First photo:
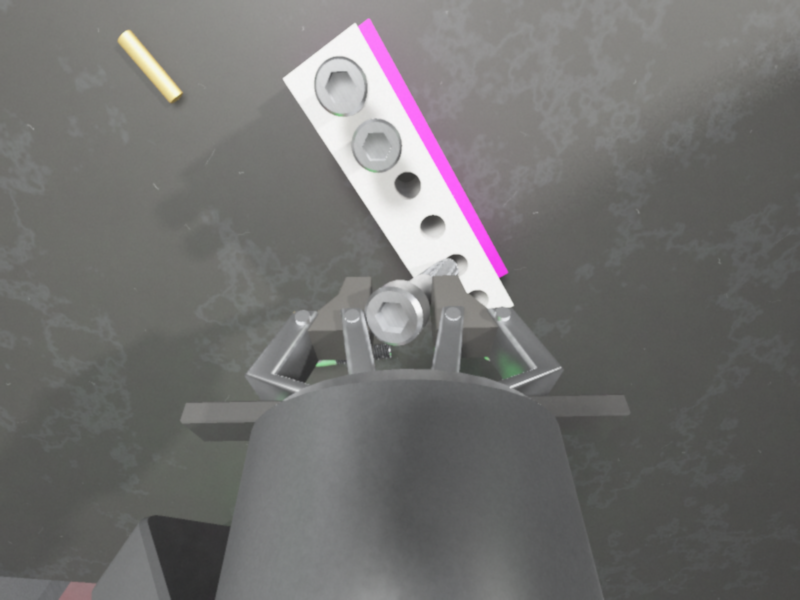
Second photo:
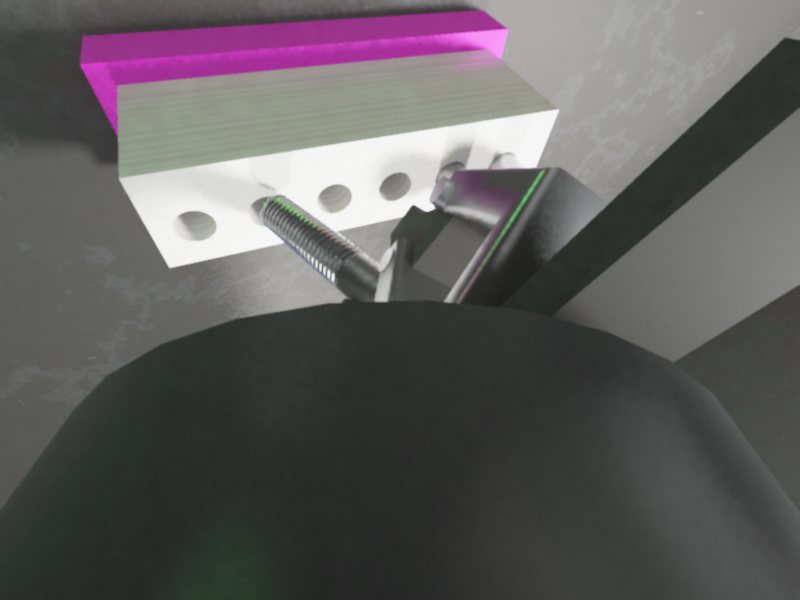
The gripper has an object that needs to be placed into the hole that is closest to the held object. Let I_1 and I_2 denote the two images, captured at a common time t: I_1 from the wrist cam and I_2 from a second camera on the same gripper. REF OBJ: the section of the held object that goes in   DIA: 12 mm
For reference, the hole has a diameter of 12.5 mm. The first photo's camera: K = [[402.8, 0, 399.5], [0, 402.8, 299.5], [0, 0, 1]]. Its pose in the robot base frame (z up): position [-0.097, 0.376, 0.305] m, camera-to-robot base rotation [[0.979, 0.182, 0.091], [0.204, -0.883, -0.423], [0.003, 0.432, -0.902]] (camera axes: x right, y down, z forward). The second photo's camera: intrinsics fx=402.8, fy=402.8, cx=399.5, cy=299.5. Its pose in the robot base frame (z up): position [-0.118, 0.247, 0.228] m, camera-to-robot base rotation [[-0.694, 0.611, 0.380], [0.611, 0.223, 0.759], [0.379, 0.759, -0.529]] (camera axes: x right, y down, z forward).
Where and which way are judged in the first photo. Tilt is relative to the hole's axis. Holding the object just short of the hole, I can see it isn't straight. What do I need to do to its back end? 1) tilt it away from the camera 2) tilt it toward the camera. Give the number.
1
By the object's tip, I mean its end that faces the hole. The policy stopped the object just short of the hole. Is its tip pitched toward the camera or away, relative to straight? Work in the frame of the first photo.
Its tip is pitched away from the camera.
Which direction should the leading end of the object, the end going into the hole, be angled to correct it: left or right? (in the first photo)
left
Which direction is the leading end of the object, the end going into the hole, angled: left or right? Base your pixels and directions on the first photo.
right
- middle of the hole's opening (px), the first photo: (455, 265)
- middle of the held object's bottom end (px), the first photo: (446, 270)
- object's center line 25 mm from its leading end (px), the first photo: (433, 281)
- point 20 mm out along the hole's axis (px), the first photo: (461, 281)
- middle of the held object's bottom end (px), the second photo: (277, 211)
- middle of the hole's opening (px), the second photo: (268, 212)
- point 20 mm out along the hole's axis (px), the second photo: (282, 255)
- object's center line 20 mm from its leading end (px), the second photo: (312, 239)
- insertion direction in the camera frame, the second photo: [-0.38, -0.76, 0.53]
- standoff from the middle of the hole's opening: 5.6 mm
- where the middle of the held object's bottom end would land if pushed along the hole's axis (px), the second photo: (273, 200)
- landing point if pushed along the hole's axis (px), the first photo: (445, 265)
